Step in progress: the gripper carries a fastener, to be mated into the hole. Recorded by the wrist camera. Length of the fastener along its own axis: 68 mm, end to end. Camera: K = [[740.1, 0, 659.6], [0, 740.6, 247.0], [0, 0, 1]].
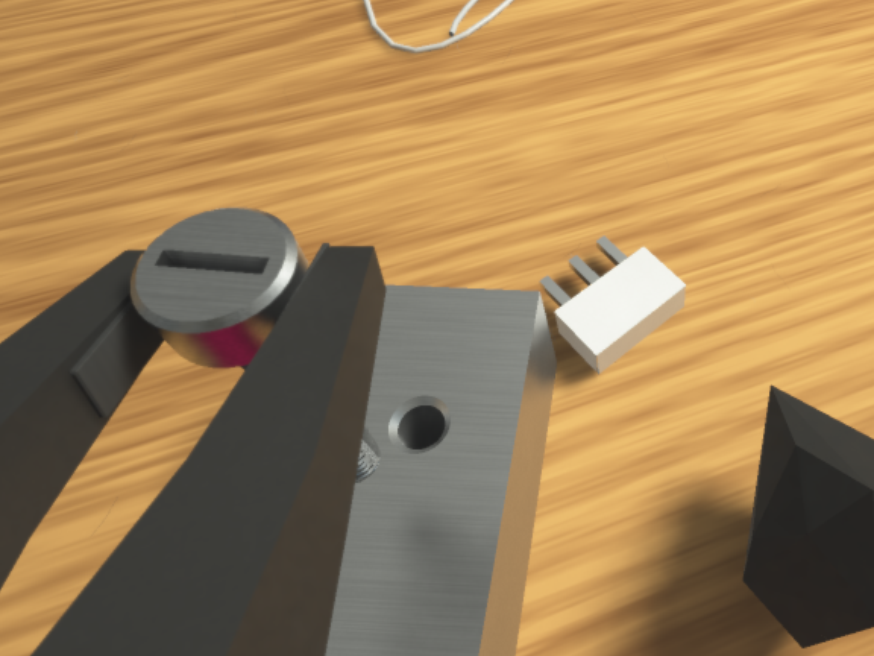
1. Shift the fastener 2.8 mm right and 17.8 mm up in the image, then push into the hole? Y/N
No. Tilt the fastener's top 4° left, pivoting on its leading end. Then make that move, and slide it straight in.

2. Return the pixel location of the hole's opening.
[419, 424]

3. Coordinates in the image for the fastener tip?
[355, 460]

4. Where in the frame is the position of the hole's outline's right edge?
[443, 424]

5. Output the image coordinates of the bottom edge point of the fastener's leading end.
[349, 484]

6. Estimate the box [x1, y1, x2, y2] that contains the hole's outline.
[395, 402, 443, 446]

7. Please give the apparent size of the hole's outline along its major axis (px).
51 px

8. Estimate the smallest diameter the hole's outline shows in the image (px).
41 px

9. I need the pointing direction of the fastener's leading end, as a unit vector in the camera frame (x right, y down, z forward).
[-0.07, 0.59, 0.80]

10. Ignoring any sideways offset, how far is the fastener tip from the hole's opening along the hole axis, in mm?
25.2 mm

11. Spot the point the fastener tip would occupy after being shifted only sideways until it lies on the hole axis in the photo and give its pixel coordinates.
[388, 377]

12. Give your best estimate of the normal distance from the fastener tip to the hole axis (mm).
18.0 mm
